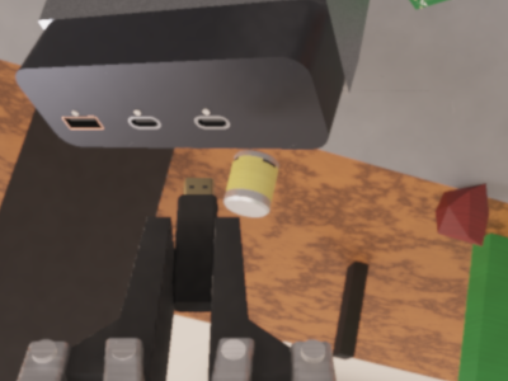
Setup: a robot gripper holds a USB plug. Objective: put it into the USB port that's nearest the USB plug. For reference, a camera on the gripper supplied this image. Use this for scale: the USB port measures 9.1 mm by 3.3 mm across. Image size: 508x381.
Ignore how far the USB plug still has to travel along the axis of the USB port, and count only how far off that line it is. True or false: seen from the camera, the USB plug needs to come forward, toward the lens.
True
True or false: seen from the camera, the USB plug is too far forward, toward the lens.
False
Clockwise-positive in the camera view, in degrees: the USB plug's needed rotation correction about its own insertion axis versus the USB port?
-18.6°
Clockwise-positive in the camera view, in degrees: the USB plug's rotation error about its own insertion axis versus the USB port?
18.6°
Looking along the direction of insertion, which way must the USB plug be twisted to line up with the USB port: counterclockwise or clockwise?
counterclockwise
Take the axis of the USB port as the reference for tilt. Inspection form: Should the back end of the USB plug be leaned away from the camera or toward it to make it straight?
The back end should be leaned 5.0° away from the camera.
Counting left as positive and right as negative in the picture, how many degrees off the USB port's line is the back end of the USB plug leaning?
-15.6°
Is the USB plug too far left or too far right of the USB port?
right
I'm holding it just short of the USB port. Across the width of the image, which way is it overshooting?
To the right.
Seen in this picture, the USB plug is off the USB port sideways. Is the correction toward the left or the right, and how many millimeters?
Toward the left, 2.7 mm
